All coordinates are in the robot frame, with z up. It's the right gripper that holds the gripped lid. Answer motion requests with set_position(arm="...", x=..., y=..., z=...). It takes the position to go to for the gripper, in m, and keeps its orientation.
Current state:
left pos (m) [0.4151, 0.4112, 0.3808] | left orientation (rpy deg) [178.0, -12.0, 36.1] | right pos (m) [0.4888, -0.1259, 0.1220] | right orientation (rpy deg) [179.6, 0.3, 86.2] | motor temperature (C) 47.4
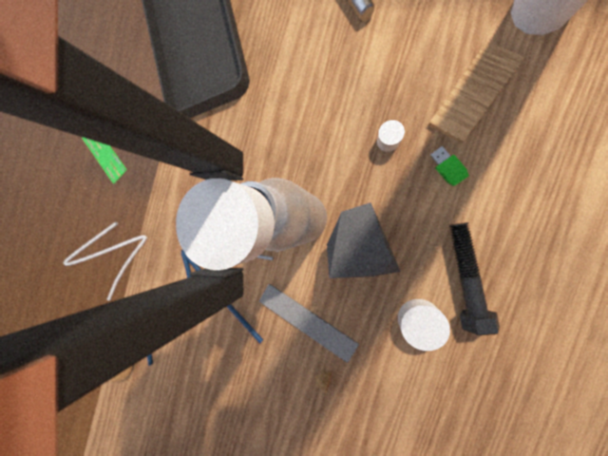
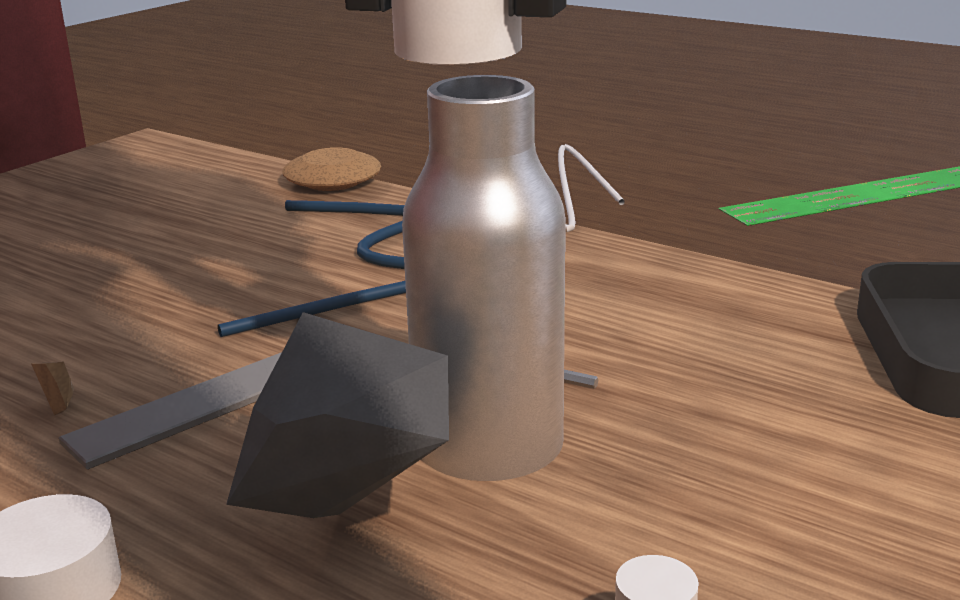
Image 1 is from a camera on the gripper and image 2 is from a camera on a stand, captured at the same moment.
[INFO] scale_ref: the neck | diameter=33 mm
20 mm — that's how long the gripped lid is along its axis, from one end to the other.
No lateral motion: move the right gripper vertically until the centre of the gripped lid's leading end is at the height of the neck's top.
set_position(arm="right", x=0.4888, y=-0.1259, z=0.1108)
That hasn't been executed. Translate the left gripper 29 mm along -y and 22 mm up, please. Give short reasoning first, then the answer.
Now at [0.4151, 0.4112, 0.3808]
Move by [0.0000, -0.0290, 0.0220]
x: 0.4151 + 0.0000 = 0.4151
y: 0.4112 - 0.0290 = 0.3822
z: 0.3808 + 0.0220 = 0.4028
Final answer: set_position(arm="left", x=0.4151, y=0.3822, z=0.4028)
